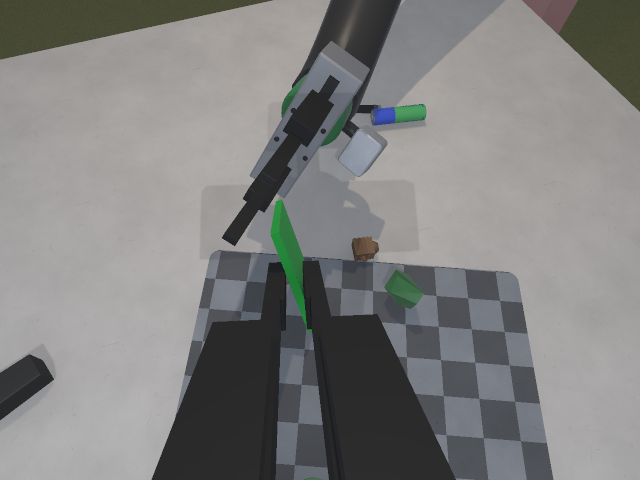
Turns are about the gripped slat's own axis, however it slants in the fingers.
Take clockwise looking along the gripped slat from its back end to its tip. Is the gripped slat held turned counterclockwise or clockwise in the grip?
counterclockwise

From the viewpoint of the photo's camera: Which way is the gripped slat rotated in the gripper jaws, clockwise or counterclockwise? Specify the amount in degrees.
18 degrees counterclockwise

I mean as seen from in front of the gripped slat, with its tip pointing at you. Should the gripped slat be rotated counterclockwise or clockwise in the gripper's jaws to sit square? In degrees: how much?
18 degrees counterclockwise
